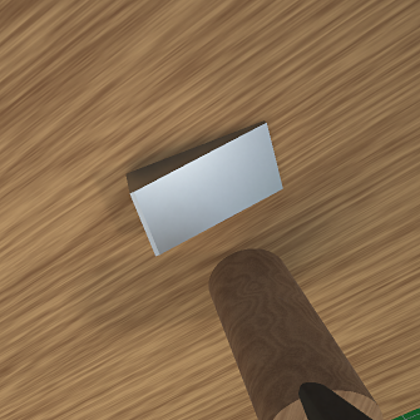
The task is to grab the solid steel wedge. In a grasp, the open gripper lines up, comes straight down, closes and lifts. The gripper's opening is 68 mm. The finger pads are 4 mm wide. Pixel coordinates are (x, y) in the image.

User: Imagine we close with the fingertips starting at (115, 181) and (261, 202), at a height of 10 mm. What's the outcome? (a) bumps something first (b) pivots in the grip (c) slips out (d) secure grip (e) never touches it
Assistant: c
